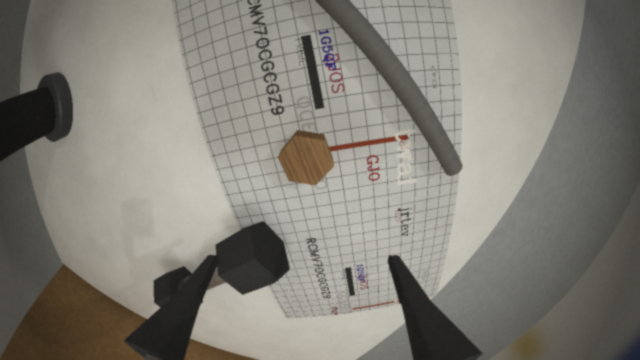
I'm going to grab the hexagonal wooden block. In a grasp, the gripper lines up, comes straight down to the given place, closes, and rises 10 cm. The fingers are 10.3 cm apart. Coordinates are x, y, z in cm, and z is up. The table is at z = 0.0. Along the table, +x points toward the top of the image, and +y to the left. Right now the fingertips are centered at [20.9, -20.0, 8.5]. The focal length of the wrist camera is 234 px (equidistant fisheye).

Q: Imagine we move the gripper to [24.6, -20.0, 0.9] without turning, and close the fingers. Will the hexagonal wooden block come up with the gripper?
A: Yes
